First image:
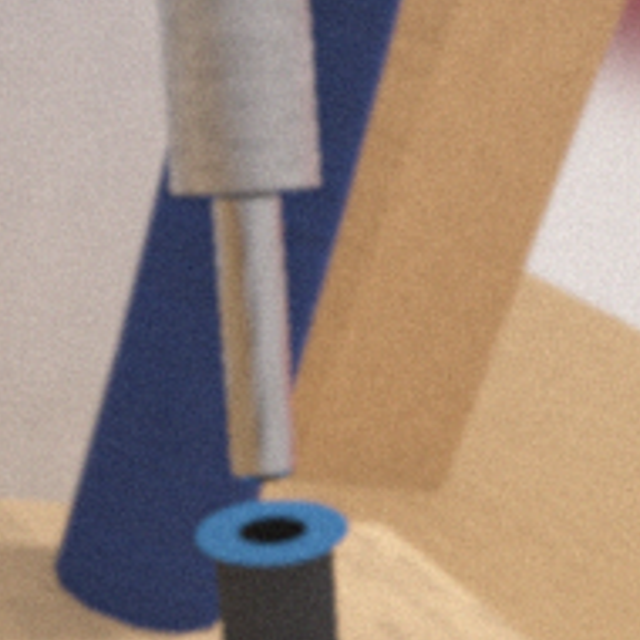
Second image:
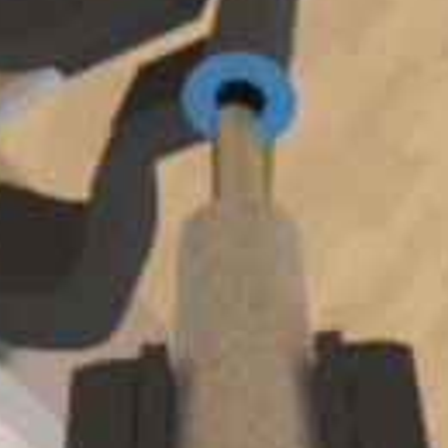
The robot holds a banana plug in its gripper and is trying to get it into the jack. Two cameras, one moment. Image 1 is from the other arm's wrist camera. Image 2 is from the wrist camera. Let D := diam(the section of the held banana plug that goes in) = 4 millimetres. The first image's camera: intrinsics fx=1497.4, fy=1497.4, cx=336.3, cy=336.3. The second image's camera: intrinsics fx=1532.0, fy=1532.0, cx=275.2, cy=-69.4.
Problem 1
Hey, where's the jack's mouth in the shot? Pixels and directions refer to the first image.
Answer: (272, 530)

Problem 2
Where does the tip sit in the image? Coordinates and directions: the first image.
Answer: (265, 477)

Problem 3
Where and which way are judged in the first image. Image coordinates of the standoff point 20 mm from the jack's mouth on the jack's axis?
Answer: (251, 222)

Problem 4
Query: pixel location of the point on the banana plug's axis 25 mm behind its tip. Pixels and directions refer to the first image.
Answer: (237, 72)

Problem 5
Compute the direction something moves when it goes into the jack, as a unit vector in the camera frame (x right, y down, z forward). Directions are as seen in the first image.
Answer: [0.05, 0.95, 0.30]

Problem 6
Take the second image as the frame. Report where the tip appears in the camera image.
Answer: (234, 123)

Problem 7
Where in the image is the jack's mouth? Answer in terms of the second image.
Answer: (240, 100)

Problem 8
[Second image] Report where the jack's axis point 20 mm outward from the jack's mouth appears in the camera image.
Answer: (211, 255)

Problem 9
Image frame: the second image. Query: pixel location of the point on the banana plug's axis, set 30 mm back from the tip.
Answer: (243, 355)

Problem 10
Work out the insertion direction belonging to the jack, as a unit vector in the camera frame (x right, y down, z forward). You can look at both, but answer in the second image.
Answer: [0.08, -0.47, 0.88]

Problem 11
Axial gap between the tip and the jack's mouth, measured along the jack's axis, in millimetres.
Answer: 4 mm

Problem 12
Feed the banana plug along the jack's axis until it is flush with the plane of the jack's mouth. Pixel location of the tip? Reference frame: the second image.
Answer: (239, 97)

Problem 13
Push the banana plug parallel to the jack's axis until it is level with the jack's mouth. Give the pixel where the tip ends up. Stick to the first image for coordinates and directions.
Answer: (268, 530)

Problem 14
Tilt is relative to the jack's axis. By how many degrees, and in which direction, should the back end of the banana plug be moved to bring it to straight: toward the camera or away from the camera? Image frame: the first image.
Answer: 9°, toward the camera
